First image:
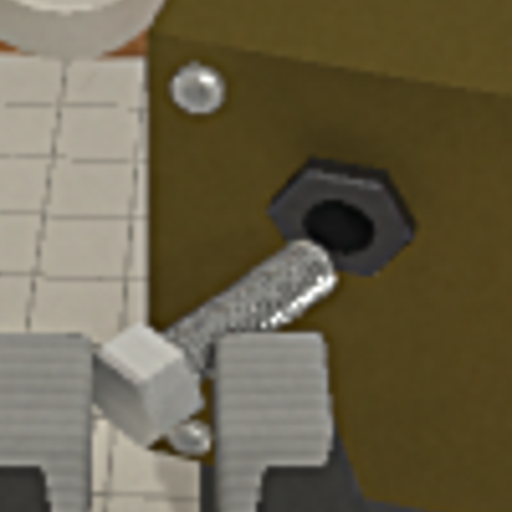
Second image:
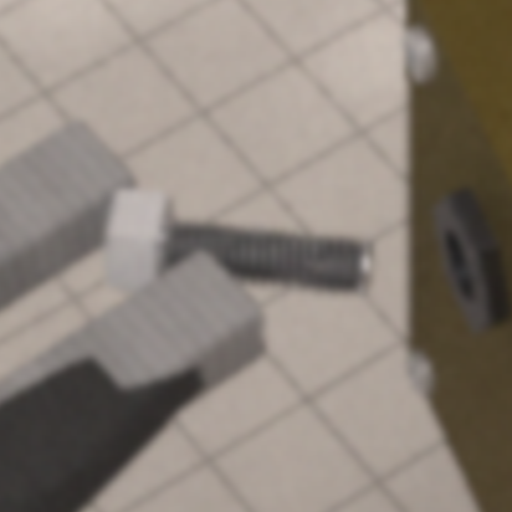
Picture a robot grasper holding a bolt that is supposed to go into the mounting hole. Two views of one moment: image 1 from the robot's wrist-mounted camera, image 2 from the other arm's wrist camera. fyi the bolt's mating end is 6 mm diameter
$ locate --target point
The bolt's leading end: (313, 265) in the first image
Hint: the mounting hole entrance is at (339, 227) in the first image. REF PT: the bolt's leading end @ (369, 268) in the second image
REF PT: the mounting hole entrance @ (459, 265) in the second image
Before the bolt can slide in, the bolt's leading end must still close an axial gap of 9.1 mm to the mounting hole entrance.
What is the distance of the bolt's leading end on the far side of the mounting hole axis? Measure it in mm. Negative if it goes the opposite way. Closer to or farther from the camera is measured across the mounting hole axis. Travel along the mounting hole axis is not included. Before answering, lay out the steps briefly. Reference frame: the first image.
The first image: tip at (313, 265), mounting hole at (339, 227)
The second image: tip at (369, 268), mounting hole at (459, 265)
Let g be the gap along the axis, d the offset away from the first image's camera, and s the offset to the right in the first image
s ≈ -1.2 mm
In the first image it looks 4.2 mm out along the axis: 0.7 g + 0.72 d = 4.2
In the second image it looks 8.4 mm out along the axis: 0.97 g + 0.21 d - 0.09 s = 8.4
Solving: g = 9.2 mm, d = -3.1 mm
Final answer: -3.1

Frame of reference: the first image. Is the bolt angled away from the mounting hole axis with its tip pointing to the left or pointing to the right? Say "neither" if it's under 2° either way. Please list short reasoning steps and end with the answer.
Tip at (313, 265)
20 mm back along its center line: (159, 373)
If it were straight, that would be at (257, 417)
The difference has a component of 108.0 px to the left
At about 11.43 px/mm, that's 108.0 / 11.43 = 9.4 mm
Its rear end leans asin(9.4 / 20) = 28° that way, so its tip points to the right
Final answer: Right
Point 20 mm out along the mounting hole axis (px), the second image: (266, 326)
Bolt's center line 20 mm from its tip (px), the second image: (164, 246)
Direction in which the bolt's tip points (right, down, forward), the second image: [0.99, 0.12, -0.04]
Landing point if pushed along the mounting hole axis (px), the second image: (457, 240)
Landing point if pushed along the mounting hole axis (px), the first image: (334, 204)

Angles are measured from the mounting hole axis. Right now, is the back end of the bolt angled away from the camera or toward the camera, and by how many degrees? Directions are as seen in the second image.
Away from the camera, 17 degrees
